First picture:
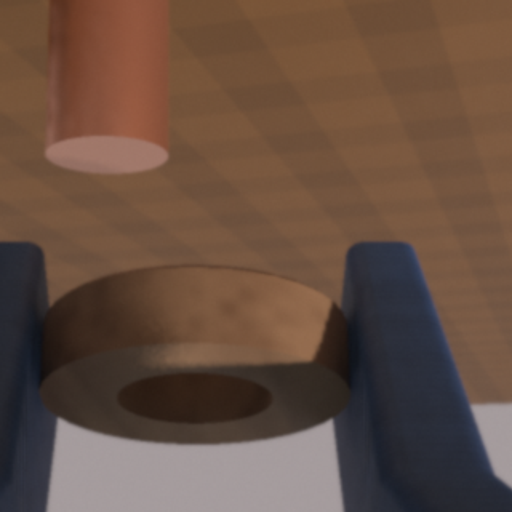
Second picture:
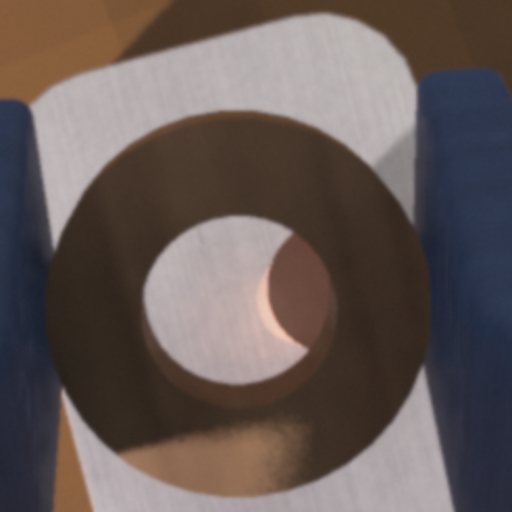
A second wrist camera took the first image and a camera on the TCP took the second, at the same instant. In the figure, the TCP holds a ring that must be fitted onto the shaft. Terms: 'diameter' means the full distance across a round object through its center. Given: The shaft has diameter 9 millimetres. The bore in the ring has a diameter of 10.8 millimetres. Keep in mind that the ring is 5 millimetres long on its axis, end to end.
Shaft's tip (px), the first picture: (107, 155)
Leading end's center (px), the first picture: (195, 327)
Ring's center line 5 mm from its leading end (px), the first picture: (194, 394)
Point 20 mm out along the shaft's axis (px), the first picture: (102, 430)
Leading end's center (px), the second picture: (237, 294)
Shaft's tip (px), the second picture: (334, 286)
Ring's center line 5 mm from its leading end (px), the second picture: (239, 312)
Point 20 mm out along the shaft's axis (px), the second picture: (356, 278)
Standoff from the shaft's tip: 12.7 mm
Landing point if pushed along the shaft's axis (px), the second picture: (237, 297)
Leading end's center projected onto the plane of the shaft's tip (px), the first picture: (195, 154)
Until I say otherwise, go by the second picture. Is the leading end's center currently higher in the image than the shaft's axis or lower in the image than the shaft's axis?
Lower
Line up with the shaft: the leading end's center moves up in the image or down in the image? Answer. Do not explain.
Up
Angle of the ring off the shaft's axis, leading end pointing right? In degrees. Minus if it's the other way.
-1
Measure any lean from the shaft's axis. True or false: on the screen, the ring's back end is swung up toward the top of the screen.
False
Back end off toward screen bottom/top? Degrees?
Toward screen bottom, 12°
